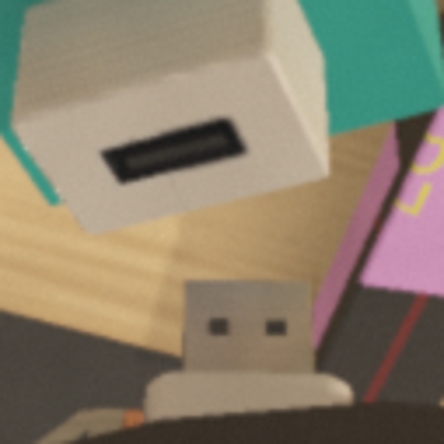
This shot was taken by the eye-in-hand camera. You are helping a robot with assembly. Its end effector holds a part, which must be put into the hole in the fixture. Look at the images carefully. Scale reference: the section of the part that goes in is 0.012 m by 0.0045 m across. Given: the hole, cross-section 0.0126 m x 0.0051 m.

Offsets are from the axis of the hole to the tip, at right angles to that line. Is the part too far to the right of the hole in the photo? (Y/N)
Y
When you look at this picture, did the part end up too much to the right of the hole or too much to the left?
right
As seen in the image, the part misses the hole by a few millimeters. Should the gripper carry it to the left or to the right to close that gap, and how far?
To the left, 7 mm
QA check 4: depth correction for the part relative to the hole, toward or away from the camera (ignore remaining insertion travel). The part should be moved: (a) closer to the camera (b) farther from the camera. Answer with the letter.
a
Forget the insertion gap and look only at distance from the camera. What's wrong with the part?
Too far from the camera.
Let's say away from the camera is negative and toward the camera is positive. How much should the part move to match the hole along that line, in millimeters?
+15 mm
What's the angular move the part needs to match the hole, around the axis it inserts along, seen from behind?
22 degrees counterclockwise
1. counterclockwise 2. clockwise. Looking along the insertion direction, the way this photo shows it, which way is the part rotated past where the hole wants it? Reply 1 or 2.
2
